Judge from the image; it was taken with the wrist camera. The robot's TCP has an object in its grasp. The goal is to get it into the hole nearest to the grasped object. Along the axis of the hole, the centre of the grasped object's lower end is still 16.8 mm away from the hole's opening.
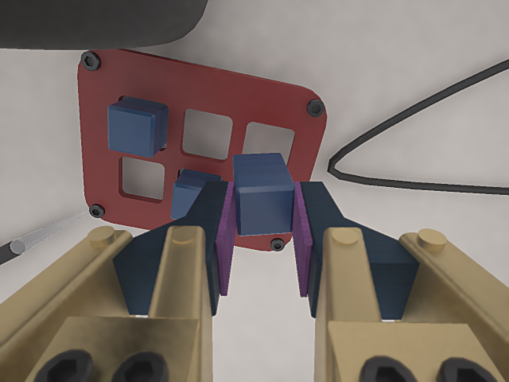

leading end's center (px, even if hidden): (256, 174)
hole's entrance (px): (267, 149)
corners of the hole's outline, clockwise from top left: (247, 120), (296, 130), (285, 175), (239, 166)
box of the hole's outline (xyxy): [239, 120, 296, 175]
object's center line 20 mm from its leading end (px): (265, 209)
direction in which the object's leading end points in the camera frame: [-0.10, -0.50, 0.86]
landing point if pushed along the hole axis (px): (258, 156)
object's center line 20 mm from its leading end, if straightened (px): (254, 204)

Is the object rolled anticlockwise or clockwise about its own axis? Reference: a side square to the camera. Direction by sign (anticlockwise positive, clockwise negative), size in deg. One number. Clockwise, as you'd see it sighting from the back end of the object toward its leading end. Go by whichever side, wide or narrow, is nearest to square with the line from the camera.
-12

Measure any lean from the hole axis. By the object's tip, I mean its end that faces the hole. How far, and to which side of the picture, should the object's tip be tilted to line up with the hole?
8° to the right

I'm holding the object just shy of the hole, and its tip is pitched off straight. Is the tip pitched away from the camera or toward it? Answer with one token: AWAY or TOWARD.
TOWARD

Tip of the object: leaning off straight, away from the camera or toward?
Toward

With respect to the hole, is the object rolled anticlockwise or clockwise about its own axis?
anticlockwise

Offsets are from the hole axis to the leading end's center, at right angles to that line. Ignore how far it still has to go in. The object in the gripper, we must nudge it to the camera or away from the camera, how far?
To the camera, 2.8 mm.
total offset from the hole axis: 4.1 mm
